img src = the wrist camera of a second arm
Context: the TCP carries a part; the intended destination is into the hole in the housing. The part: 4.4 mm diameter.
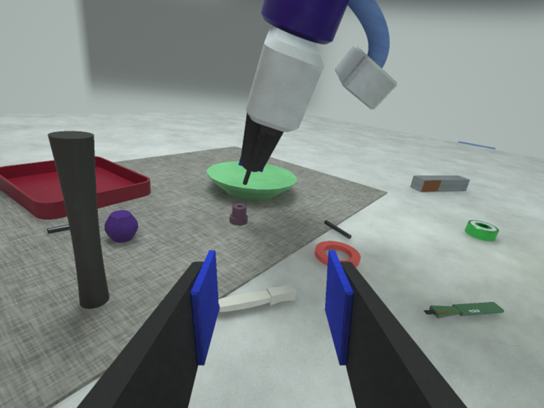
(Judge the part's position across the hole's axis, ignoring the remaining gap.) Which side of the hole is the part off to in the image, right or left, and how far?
Right, 3.1 mm
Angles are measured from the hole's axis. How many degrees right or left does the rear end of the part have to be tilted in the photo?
11° left.
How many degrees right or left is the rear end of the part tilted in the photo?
11° right.
